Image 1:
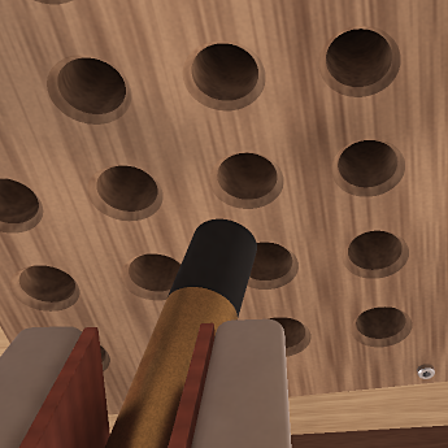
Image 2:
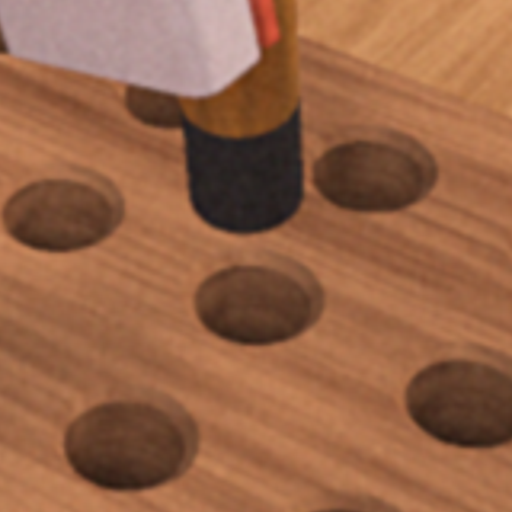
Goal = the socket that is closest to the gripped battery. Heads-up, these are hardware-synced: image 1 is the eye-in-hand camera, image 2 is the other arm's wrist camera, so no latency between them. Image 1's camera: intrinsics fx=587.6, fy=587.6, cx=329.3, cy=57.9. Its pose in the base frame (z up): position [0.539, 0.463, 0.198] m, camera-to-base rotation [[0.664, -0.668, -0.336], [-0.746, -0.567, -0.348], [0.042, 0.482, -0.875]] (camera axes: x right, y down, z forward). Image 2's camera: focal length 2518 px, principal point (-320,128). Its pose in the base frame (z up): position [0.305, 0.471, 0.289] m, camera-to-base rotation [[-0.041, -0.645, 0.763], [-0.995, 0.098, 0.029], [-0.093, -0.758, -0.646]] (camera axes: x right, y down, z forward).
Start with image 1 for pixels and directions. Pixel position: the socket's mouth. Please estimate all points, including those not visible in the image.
(246,181)
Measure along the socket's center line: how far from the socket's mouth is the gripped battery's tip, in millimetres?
15 mm
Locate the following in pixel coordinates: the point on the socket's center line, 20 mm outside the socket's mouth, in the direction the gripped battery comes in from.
(236,267)
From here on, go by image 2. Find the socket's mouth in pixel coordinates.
(252,295)
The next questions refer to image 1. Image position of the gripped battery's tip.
(225,241)
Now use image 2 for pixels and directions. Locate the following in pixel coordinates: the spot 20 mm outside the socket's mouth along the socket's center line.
(264,139)
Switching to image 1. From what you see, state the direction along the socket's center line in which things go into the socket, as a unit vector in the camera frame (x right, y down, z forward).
[-0.04, -0.48, 0.88]
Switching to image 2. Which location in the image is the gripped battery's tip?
(246,194)
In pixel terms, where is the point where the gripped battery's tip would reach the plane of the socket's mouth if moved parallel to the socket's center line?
(238,307)
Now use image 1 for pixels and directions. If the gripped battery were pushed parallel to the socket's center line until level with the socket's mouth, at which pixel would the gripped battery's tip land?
(234,181)
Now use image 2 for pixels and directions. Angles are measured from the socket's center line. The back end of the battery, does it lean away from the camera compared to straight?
No
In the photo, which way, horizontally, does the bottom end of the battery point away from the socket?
Right
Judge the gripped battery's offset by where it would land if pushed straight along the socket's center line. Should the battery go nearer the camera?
No
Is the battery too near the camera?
Yes
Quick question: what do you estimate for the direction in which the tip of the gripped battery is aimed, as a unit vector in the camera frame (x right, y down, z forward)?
[0.20, 0.68, 0.71]
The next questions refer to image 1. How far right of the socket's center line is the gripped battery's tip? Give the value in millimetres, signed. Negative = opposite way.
-2
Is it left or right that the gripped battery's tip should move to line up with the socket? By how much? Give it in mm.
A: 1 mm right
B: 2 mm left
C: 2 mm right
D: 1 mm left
C
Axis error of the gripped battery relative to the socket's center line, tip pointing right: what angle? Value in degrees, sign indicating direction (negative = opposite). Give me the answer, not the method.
8
